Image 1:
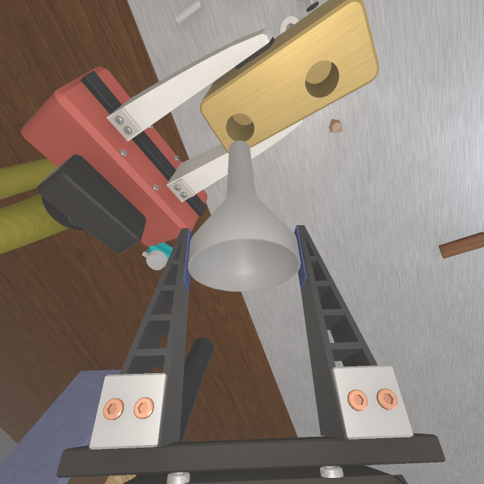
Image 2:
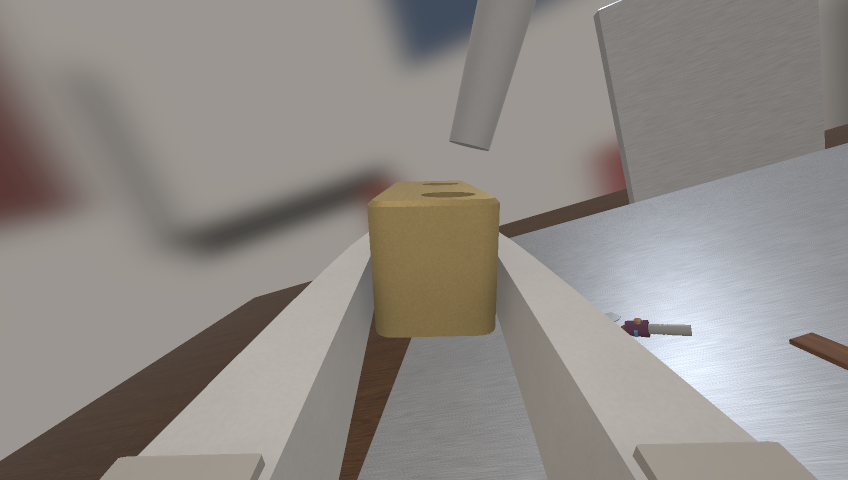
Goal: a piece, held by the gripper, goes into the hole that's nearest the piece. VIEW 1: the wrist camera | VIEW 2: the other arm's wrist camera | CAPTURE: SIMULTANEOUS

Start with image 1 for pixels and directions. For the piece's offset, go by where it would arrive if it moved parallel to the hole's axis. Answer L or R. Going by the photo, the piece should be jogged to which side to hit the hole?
L
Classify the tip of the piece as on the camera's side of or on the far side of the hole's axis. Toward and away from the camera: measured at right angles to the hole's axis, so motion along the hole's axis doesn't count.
Far side
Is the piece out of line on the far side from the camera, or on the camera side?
On the far side from the camera, 6 mm.
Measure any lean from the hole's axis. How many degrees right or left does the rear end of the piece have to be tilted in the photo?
10° left.
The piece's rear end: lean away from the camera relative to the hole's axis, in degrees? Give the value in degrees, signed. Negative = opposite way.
+11
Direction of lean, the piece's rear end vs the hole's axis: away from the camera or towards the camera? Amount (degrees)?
11 degrees away
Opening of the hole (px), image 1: (240, 128)
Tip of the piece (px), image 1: (239, 149)
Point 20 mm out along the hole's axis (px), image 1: (236, 142)
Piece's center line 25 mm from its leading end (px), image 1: (240, 180)
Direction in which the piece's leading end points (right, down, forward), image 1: [-0.03, -0.83, 0.55]
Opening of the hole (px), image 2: (447, 194)
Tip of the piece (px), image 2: (468, 145)
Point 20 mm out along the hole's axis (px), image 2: (447, 125)
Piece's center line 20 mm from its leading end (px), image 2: (488, 71)
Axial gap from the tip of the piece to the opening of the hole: 14 mm
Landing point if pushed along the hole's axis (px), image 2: (468, 194)
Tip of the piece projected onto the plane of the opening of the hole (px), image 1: (241, 139)
